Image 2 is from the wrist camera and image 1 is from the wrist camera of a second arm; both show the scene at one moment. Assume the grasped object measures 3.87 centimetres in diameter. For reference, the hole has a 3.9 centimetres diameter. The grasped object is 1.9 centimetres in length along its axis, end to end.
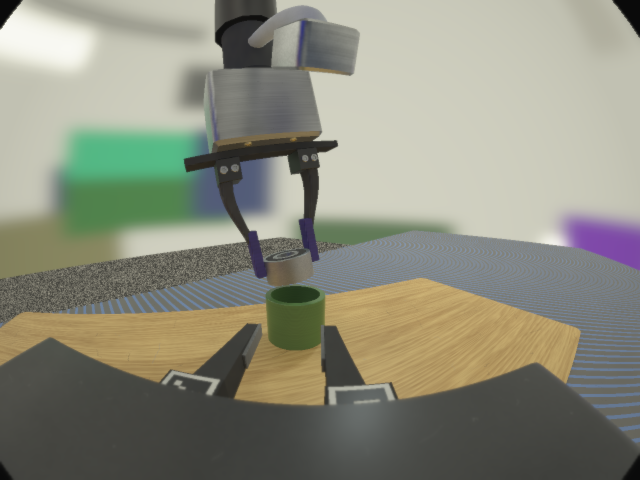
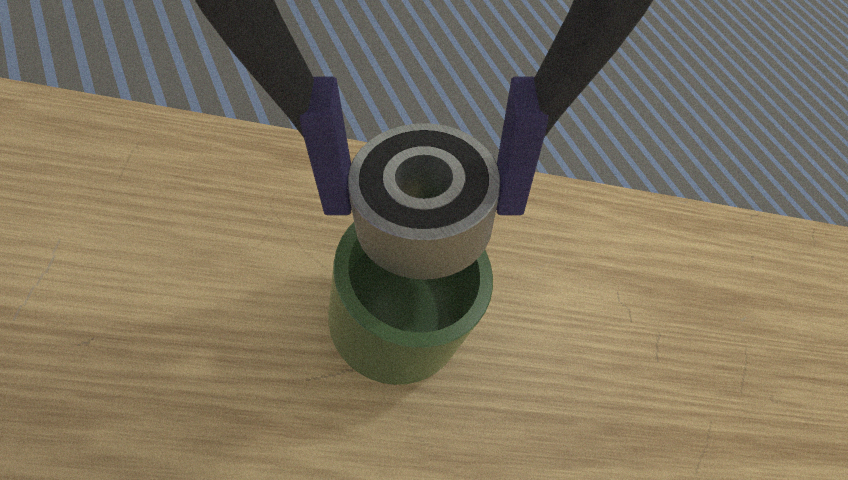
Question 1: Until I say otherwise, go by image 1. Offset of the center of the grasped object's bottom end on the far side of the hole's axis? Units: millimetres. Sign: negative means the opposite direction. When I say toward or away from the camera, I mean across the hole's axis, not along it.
9.1

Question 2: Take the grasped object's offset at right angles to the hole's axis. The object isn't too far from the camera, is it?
Yes, it is.

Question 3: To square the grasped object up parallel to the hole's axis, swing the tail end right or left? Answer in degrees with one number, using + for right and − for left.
12

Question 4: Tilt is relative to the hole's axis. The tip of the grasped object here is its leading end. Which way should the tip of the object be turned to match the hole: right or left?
Left
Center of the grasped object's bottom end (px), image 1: (290, 276)
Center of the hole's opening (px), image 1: (295, 293)
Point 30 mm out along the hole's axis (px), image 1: (295, 256)
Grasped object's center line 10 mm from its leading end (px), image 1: (288, 264)
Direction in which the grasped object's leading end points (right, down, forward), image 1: [0.19, 0.96, 0.19]
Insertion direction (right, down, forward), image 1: [-0.01, 0.99, 0.15]
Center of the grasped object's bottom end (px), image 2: (424, 219)
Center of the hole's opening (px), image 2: (415, 268)
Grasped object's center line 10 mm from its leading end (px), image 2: (424, 197)
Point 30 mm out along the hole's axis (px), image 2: (438, 211)
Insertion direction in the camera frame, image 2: [-0.20, 0.50, 0.84]
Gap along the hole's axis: 11.4 mm
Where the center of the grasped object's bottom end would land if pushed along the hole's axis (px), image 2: (416, 240)
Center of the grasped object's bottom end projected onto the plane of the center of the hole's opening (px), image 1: (291, 290)

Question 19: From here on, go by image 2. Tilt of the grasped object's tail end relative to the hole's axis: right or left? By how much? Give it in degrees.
12° left

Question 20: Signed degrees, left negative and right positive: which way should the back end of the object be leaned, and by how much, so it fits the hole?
+12°
